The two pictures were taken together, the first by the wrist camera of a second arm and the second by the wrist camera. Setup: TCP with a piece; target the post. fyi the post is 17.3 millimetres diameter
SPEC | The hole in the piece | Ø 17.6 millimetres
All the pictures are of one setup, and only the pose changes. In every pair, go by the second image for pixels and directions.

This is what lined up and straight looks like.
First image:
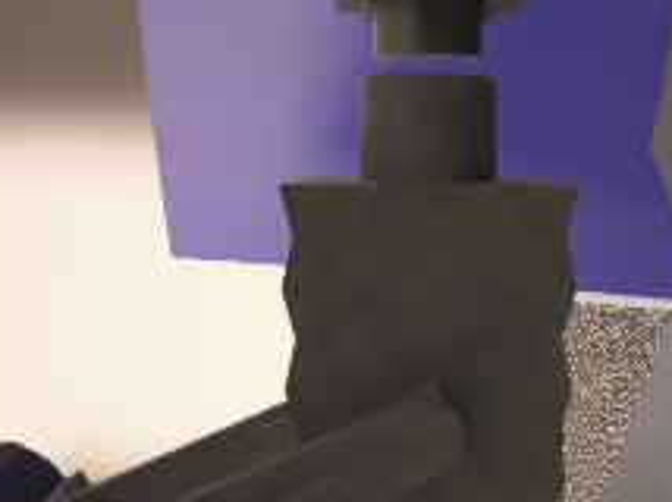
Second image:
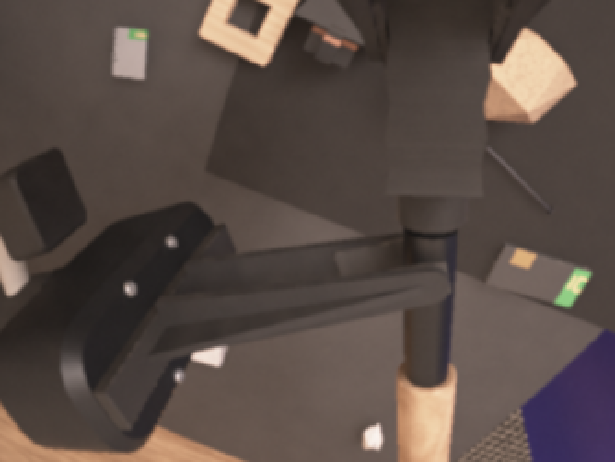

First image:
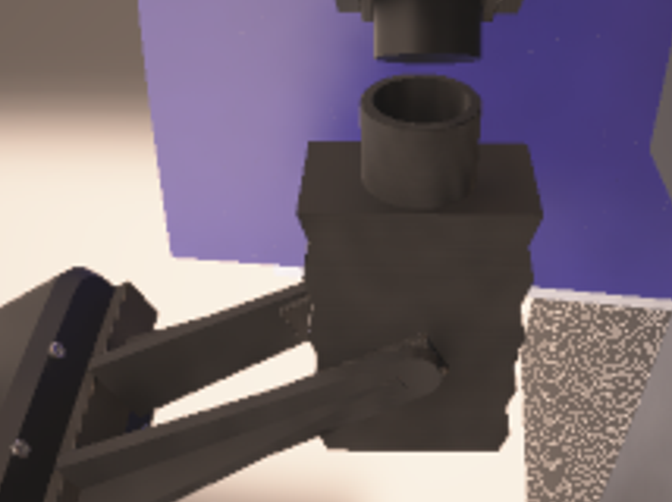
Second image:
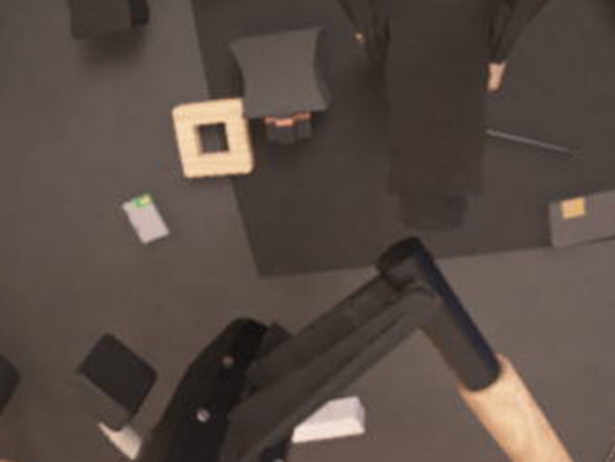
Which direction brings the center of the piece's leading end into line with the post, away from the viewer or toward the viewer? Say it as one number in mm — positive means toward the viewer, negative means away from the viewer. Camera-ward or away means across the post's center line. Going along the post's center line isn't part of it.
-5

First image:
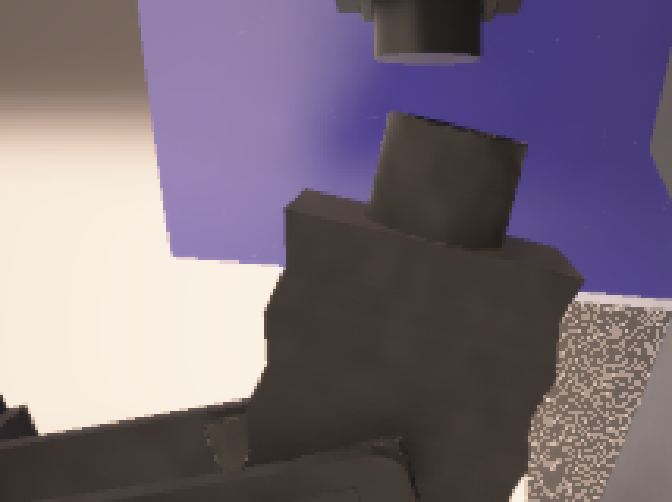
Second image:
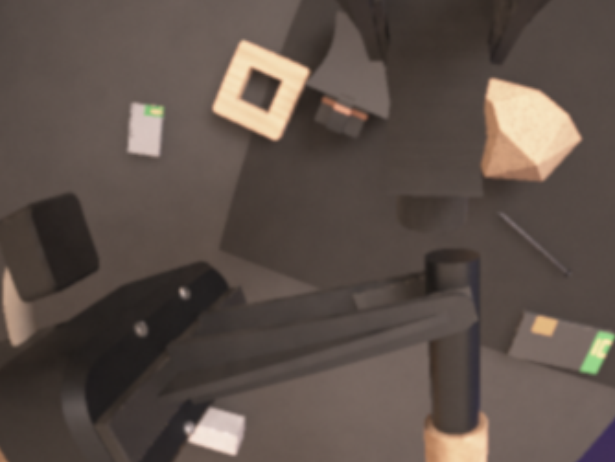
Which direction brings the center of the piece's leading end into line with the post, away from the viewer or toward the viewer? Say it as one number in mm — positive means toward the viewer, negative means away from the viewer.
4

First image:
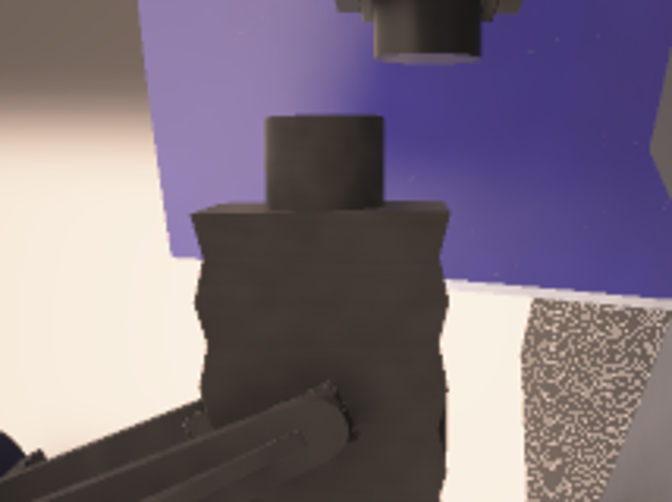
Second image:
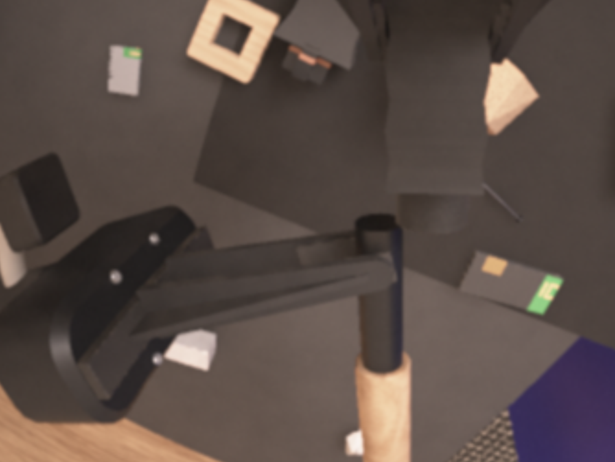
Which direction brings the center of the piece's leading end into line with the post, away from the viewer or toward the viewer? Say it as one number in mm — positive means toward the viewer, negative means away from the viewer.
-19
